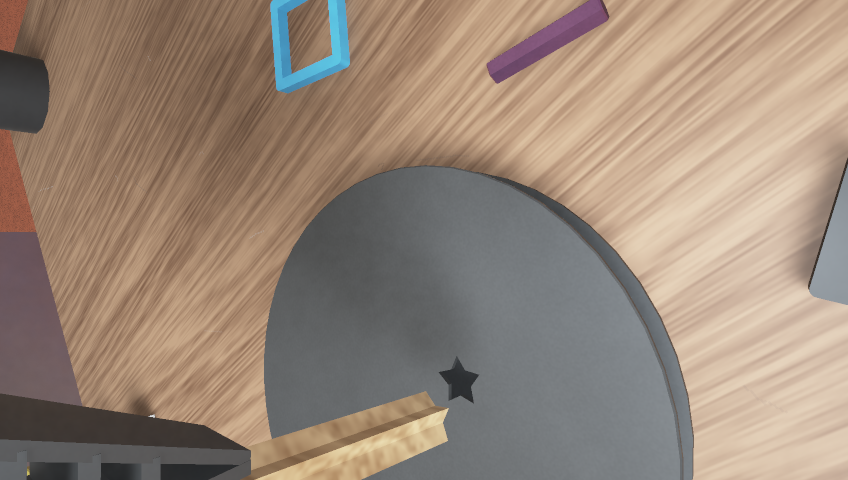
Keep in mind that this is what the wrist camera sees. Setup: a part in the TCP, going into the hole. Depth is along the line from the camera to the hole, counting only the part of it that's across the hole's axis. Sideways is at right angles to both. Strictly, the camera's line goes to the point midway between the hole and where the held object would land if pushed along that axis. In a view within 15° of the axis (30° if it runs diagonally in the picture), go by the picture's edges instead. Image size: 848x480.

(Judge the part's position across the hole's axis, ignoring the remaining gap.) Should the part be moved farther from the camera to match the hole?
Yes
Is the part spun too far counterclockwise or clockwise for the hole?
Counterclockwise
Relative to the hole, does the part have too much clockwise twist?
No.
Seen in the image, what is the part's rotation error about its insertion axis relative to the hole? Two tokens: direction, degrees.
anticlockwise 11.1
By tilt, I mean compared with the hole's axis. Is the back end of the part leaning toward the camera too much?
No
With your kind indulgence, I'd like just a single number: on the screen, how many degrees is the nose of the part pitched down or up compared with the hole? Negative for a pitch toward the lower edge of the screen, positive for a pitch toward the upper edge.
-4.4°
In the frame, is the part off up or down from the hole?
down
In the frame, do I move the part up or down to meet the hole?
up
